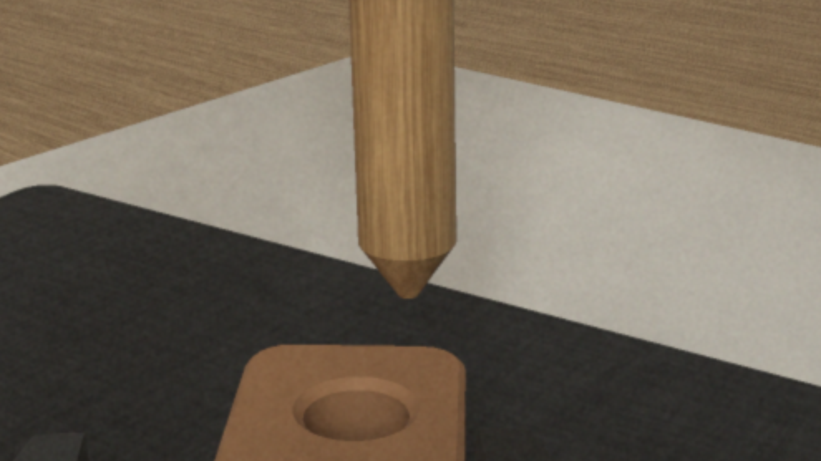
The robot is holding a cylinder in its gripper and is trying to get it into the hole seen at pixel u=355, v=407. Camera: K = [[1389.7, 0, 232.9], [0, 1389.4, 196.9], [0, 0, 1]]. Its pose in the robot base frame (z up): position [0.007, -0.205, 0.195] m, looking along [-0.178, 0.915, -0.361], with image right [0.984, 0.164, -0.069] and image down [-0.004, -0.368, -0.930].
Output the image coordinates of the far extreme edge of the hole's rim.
(355, 381)
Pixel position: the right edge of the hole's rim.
(409, 406)
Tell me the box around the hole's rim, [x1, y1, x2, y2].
[302, 381, 409, 435]
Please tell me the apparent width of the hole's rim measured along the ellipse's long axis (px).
107 px
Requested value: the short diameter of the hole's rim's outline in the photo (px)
54 px
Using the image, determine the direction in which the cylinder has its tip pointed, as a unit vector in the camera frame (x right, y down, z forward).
[0.07, 0.93, 0.35]
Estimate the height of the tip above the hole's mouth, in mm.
9 mm
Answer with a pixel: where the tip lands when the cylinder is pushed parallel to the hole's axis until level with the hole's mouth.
(409, 334)
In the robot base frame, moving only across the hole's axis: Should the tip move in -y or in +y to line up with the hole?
-y
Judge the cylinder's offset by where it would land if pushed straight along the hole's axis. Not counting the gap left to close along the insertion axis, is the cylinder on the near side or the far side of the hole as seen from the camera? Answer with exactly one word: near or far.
far
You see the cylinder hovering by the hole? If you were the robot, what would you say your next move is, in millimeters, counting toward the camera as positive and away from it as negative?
+30 mm
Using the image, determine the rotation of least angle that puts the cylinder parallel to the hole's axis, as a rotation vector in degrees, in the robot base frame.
[1, 0, 0]
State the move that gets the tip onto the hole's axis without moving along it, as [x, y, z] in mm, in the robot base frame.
[-8.8, -30.7, 0.0]
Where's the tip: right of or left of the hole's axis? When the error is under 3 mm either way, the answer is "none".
Right
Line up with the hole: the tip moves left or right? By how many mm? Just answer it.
Left, 11 mm
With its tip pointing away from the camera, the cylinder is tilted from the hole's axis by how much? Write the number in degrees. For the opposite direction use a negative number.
-1
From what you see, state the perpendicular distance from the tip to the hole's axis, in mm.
32 mm
